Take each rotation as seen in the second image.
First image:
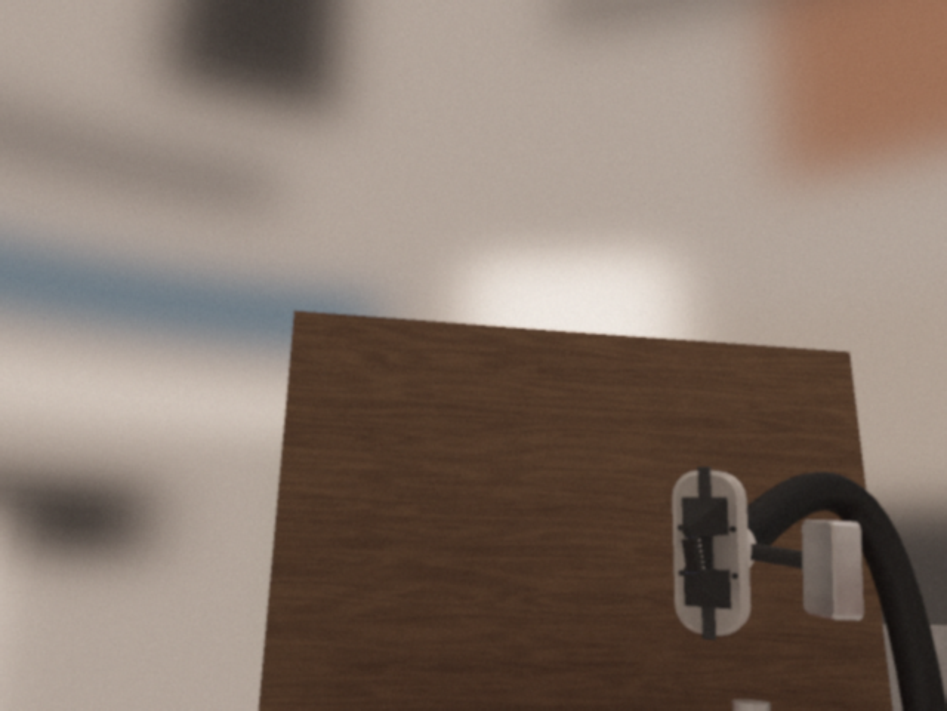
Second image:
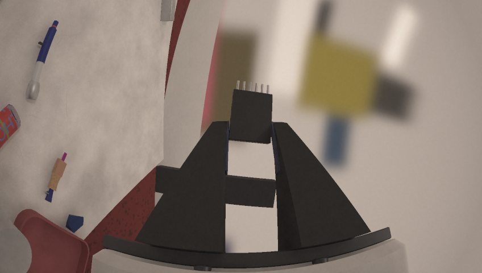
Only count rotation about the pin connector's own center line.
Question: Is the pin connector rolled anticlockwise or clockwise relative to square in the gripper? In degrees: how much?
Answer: clockwise, 6°
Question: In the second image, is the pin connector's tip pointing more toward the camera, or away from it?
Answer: away
